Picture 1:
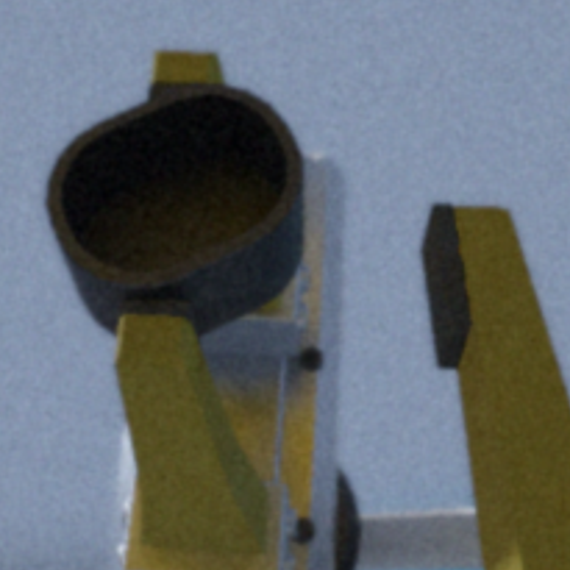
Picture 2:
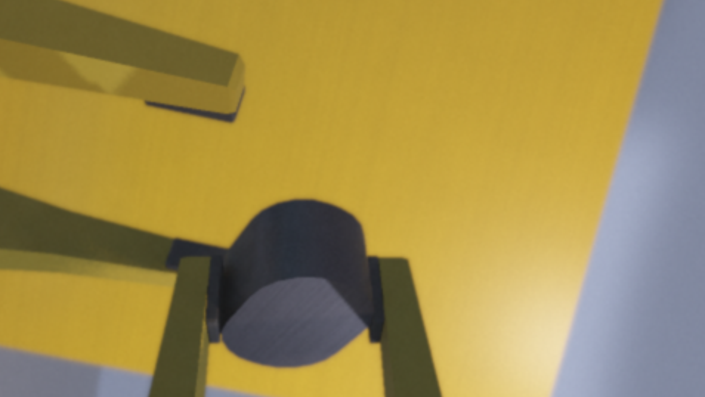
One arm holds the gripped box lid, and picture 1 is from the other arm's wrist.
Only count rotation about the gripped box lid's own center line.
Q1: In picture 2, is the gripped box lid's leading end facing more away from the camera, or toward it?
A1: away
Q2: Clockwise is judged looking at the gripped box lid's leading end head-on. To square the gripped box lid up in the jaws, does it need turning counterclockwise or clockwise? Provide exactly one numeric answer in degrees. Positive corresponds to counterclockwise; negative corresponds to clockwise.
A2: -30
